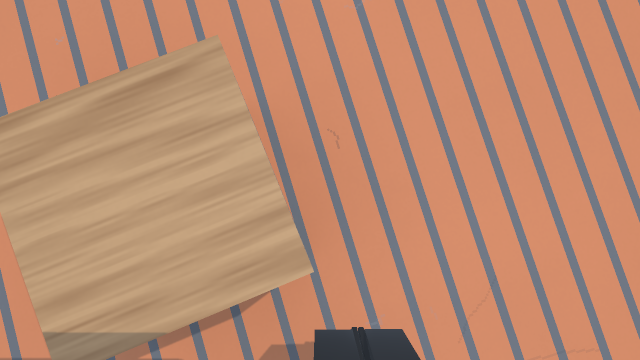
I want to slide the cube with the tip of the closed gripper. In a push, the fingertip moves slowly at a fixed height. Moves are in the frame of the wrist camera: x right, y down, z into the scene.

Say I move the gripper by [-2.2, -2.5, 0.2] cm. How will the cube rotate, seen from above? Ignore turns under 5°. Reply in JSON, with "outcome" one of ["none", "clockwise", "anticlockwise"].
{"outcome": "anticlockwise"}
